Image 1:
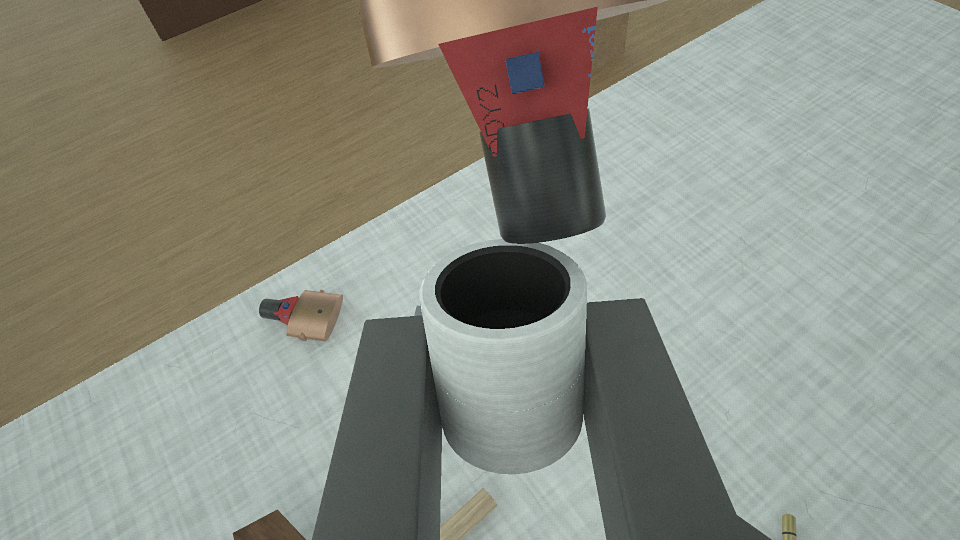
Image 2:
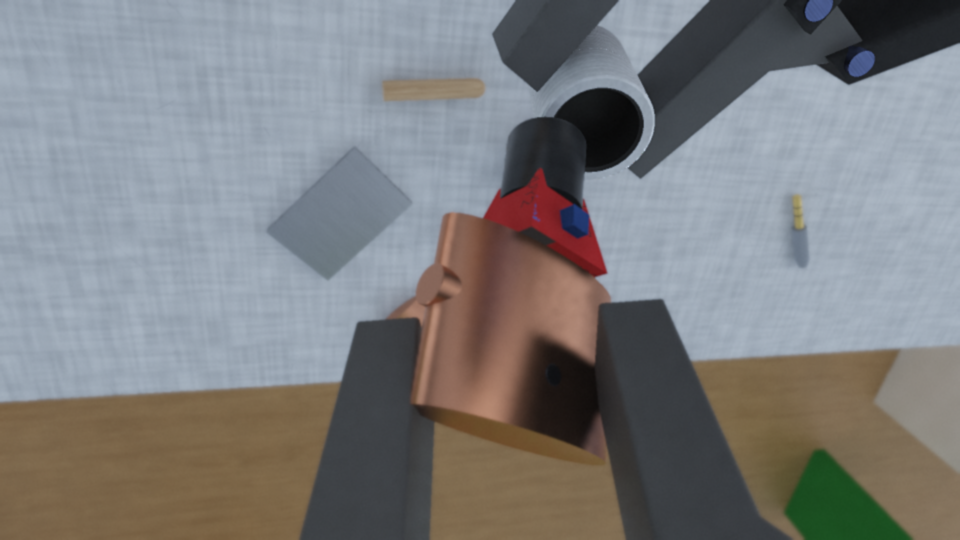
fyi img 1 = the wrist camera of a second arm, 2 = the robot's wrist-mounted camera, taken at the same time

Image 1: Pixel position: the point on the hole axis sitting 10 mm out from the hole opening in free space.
(497, 212)

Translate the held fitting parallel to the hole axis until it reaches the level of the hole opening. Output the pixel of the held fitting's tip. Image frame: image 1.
(553, 252)

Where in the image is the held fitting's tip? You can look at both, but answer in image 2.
(546, 142)

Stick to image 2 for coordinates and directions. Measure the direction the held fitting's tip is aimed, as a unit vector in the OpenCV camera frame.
[0.13, -0.89, 0.44]

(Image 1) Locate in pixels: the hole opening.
(502, 283)

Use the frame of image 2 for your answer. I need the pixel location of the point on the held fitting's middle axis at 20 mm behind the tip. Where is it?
(536, 244)

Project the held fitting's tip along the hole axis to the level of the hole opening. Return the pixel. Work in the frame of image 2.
(544, 132)

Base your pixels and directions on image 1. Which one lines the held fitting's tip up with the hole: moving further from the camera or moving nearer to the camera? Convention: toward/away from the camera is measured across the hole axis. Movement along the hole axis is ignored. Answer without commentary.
nearer

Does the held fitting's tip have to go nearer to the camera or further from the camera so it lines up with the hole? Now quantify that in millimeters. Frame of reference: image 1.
nearer, 6 mm

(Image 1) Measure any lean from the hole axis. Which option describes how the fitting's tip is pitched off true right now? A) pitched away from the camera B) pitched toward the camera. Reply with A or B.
B

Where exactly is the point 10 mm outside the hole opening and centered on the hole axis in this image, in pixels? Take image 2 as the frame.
(606, 162)

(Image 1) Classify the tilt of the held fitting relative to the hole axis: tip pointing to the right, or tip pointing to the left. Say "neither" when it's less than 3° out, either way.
right

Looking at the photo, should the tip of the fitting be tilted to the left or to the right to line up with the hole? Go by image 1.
To the left.

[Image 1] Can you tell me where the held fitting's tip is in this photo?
(553, 229)

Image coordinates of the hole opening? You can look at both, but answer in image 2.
(596, 132)
